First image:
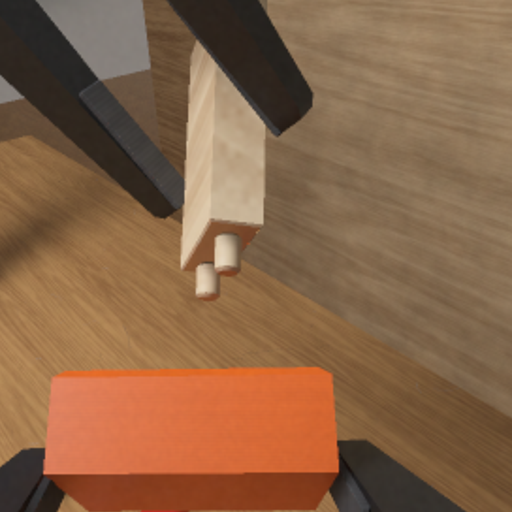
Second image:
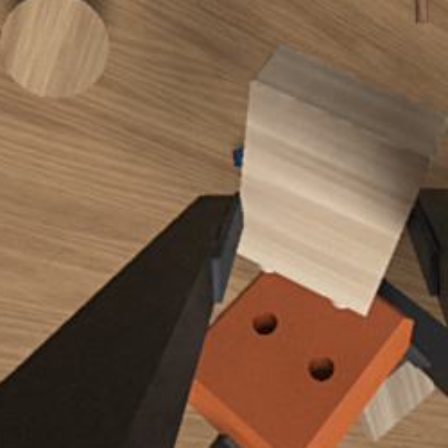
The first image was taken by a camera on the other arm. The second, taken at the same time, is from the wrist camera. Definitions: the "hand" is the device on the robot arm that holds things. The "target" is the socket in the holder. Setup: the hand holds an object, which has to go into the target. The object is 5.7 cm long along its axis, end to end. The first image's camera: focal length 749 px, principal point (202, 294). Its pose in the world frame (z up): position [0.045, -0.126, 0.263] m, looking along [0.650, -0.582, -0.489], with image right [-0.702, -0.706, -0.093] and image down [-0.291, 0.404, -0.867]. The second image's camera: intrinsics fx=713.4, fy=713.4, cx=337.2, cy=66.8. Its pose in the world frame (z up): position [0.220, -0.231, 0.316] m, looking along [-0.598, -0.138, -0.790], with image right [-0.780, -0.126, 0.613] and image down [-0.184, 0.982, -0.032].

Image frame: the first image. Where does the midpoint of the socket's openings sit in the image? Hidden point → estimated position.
(190, 398)

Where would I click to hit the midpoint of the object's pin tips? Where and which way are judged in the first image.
(217, 286)

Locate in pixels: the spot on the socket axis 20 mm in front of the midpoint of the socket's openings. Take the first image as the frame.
(191, 291)

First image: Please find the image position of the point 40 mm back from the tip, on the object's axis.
(223, 93)

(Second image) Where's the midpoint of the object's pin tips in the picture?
(304, 280)

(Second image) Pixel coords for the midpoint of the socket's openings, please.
(292, 345)

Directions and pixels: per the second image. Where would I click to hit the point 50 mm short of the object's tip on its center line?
(343, 128)

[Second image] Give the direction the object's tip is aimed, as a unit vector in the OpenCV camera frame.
[-0.15, 0.67, 0.72]

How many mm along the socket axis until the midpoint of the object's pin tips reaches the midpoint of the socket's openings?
21 mm

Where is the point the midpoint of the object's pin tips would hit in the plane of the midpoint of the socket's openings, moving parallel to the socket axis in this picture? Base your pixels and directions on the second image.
(305, 328)

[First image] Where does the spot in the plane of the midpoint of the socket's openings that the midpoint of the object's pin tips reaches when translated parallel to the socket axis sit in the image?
(218, 398)

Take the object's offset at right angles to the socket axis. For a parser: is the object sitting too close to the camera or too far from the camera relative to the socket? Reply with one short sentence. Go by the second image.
It is too far from the camera.

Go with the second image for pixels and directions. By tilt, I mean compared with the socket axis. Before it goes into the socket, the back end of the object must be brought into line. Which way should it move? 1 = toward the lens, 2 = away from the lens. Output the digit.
2

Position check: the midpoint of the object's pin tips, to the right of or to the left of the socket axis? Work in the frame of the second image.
Right

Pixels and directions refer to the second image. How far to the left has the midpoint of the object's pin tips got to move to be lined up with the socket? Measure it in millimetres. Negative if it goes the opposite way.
3

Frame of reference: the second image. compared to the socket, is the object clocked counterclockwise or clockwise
counterclockwise

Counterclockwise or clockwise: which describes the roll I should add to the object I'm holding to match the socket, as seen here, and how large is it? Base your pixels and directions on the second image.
Clockwise, 14°.

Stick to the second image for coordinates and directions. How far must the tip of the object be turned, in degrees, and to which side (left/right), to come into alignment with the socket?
7 degrees, right

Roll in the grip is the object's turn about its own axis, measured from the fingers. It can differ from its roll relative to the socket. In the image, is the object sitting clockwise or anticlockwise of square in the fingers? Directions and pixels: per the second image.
clockwise

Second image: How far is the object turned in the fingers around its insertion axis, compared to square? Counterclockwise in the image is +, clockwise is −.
-26°

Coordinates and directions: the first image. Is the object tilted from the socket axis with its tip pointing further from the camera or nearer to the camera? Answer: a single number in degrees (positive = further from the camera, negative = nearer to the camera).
8

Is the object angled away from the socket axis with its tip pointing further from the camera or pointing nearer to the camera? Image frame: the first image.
Further
